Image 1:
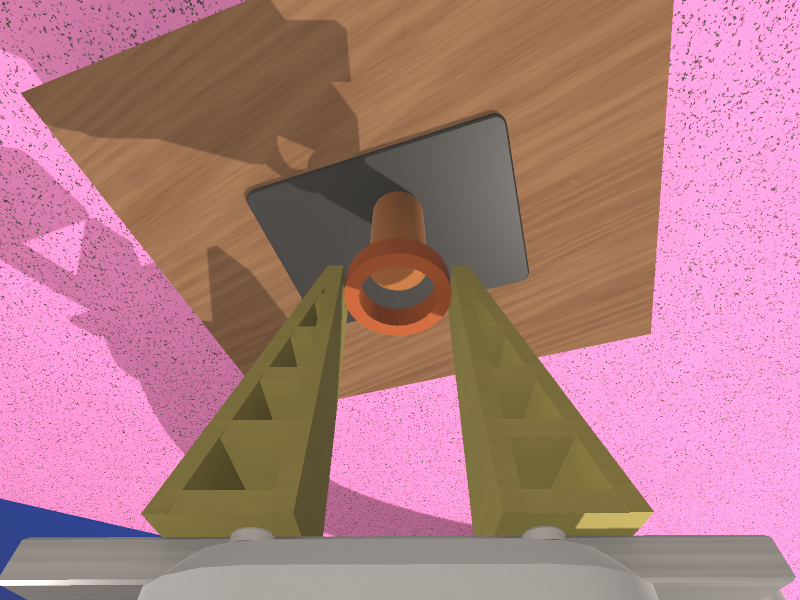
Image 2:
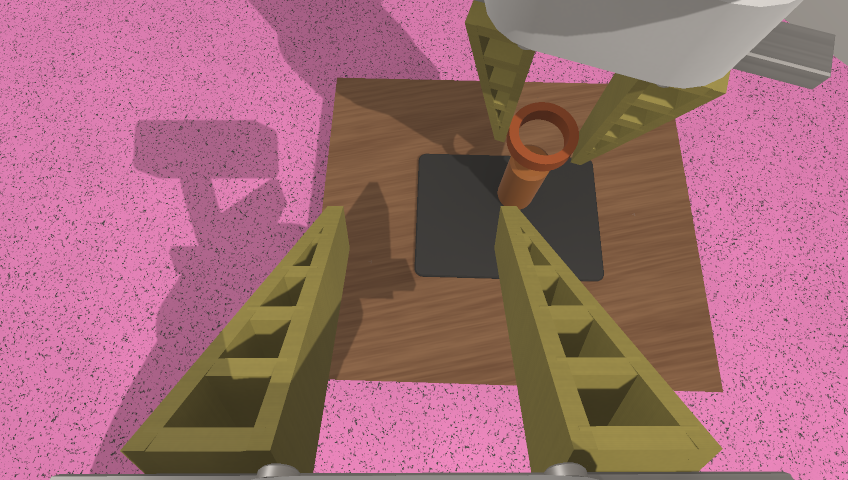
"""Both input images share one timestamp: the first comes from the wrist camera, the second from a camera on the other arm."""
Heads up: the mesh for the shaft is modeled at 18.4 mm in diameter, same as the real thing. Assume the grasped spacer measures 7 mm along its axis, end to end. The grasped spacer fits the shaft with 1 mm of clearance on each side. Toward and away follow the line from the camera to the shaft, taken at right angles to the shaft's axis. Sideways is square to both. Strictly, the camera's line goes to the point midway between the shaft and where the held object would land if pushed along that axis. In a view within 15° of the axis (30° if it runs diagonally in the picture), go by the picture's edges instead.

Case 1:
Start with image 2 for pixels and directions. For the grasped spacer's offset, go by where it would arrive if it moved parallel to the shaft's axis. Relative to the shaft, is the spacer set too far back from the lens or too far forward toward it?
Too far back from the lens, 3.5 mm.
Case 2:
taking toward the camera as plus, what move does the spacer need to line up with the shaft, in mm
+3.5 mm
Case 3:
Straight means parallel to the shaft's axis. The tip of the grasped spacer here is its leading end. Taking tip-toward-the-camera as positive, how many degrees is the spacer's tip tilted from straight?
-3 degrees
